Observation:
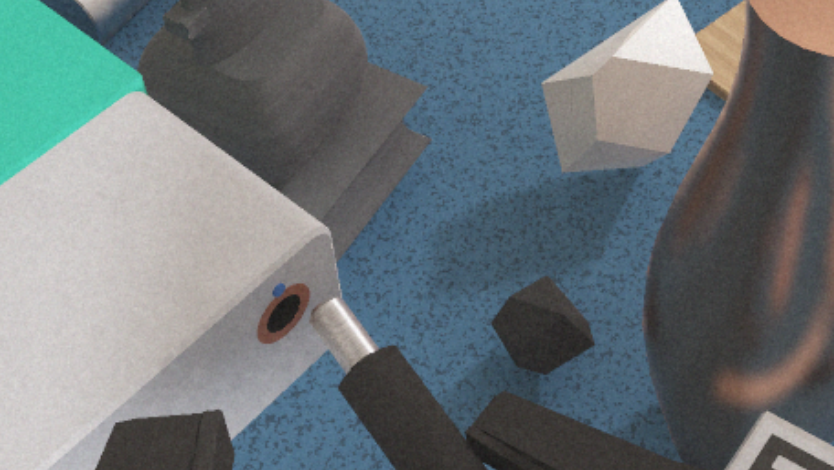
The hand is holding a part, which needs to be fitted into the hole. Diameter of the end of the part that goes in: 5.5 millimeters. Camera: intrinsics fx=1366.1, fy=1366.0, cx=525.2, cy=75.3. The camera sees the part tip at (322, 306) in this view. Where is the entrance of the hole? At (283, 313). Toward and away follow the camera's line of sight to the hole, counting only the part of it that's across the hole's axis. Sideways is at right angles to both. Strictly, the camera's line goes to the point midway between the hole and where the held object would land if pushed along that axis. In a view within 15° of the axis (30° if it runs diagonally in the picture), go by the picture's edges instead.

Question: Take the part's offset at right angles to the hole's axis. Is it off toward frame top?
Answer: Yes
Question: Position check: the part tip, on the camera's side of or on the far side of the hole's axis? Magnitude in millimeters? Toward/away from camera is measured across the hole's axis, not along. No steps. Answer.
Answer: 2.7 mm to the far side
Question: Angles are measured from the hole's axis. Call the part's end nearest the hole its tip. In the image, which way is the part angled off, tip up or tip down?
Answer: Tip up
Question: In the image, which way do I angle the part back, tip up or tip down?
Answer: Tip down
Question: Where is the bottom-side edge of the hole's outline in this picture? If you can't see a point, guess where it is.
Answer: (269, 331)
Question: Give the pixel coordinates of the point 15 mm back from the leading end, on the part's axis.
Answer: (384, 391)
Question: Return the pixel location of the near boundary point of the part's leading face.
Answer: (318, 303)
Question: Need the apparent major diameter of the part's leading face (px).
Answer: 28
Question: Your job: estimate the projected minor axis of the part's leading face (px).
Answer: 9
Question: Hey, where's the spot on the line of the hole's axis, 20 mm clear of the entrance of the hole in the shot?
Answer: (389, 397)
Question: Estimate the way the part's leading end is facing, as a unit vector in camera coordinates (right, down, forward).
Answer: [-0.61, -0.70, 0.36]
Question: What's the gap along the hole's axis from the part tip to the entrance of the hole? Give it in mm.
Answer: 2.7 mm
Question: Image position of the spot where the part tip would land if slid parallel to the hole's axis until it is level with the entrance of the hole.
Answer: (309, 295)
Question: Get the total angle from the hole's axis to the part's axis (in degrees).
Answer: 17
